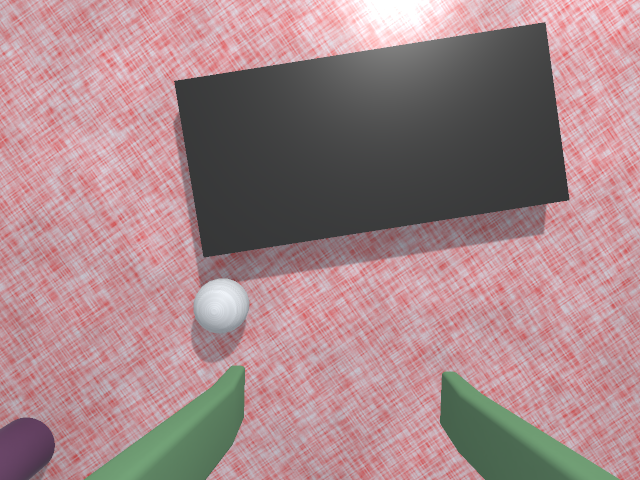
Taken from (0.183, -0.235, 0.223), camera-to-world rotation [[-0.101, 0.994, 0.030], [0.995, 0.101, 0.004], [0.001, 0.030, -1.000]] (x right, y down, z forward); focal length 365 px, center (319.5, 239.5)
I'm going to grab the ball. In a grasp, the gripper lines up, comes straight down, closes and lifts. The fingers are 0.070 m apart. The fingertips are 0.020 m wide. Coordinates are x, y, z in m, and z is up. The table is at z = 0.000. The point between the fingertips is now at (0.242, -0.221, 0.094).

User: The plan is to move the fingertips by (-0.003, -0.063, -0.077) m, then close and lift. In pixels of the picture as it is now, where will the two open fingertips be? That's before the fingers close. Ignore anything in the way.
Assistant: (161, 316) and (285, 320)

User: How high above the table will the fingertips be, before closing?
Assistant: 0.018 m

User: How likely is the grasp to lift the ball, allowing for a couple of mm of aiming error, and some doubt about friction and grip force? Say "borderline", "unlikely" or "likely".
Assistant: likely

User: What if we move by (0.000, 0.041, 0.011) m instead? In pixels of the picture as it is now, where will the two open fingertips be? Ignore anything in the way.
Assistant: (364, 420) and (577, 426)

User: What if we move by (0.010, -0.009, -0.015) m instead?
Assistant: (226, 399) and (402, 404)
